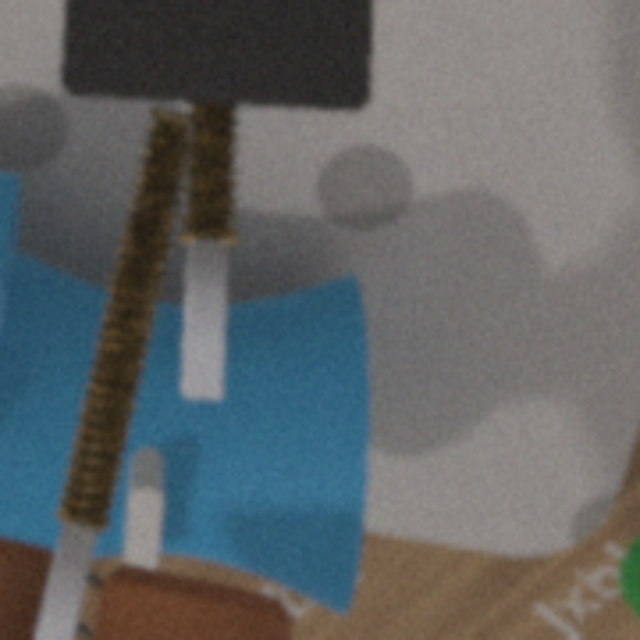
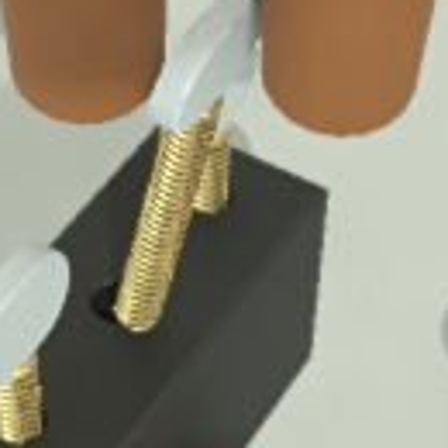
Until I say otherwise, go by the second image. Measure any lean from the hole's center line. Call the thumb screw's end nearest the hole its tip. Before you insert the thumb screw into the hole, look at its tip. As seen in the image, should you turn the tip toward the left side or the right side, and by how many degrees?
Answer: The right side, 9 degrees
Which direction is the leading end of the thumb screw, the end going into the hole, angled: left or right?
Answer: left
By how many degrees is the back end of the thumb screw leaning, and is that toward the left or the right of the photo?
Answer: 9°, toward the right.
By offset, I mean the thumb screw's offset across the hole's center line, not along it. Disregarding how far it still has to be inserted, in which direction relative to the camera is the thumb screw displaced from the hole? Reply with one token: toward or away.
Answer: toward
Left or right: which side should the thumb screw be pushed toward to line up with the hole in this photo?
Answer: left
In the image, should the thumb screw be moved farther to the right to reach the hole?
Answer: No
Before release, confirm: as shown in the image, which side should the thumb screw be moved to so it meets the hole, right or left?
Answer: Left
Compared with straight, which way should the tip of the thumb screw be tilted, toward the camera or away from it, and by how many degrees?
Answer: Toward the camera, 5°
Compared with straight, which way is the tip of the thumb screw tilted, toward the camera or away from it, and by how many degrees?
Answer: Away from the camera, 5°
